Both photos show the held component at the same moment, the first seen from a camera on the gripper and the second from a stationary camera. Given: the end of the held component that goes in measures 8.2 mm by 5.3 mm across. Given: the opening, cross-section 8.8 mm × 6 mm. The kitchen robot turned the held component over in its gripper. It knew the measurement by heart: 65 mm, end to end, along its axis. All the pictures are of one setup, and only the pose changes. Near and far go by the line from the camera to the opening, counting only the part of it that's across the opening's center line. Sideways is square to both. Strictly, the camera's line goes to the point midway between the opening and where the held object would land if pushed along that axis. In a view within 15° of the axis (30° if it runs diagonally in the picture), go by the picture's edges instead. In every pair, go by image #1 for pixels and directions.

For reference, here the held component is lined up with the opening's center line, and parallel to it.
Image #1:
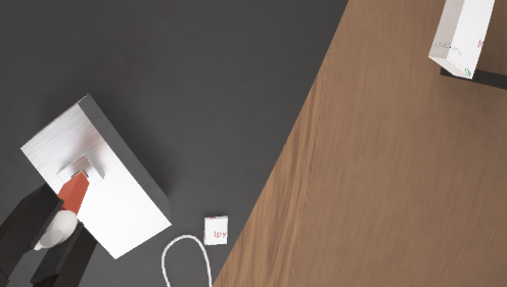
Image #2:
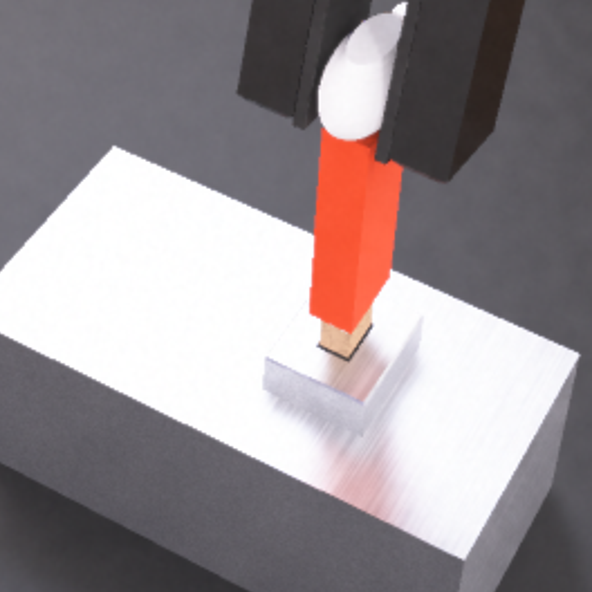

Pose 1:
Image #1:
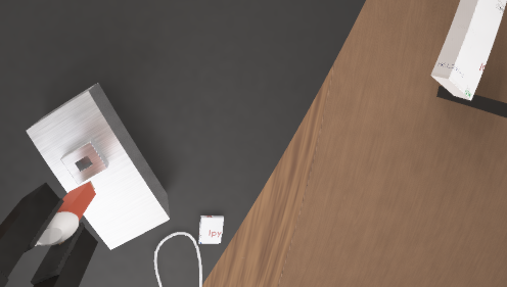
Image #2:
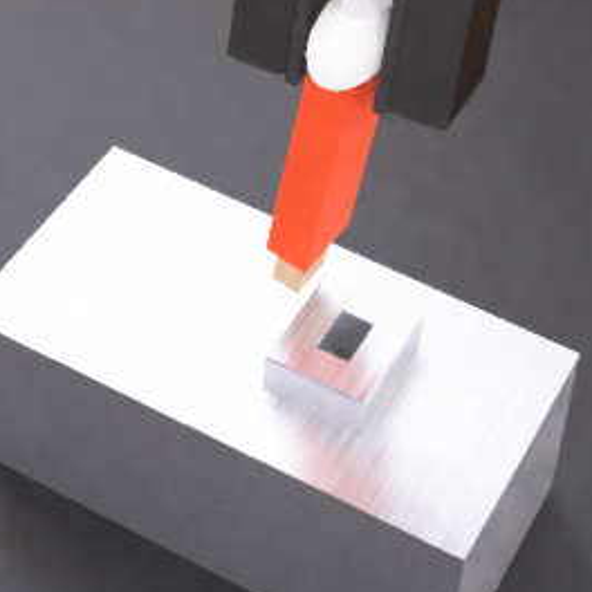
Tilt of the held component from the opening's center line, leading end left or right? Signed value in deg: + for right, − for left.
6
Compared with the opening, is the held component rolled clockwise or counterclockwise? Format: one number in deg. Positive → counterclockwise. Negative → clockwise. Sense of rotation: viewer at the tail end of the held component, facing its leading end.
-4
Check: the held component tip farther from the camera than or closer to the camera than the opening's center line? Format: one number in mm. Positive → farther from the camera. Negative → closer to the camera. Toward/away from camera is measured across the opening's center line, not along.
11.0
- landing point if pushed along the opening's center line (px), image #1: (87, 185)
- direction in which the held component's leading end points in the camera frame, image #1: [-0.11, -0.17, 0.98]
